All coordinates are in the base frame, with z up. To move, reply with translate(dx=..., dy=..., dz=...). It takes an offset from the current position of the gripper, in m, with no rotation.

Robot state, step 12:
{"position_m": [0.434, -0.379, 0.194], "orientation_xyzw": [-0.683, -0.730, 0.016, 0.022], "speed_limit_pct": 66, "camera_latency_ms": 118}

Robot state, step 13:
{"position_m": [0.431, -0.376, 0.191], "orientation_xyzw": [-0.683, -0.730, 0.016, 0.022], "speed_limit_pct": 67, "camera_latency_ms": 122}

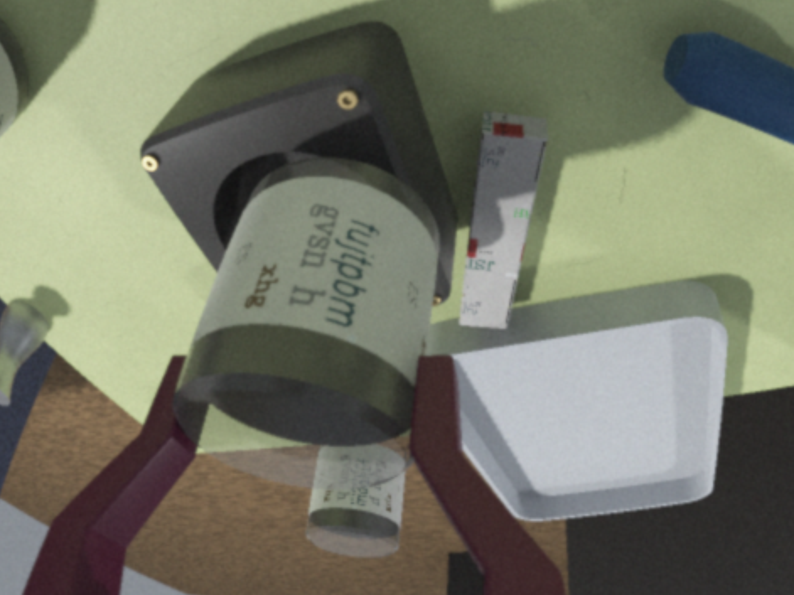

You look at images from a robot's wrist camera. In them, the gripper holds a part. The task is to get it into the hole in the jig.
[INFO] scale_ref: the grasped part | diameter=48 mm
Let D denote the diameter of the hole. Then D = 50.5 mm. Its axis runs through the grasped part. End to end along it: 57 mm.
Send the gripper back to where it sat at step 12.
translate(dx=0.003, dy=-0.003, dz=0.003)

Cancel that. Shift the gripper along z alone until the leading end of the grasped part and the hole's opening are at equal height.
translate(dx=0.000, dy=0.000, dz=-0.005)
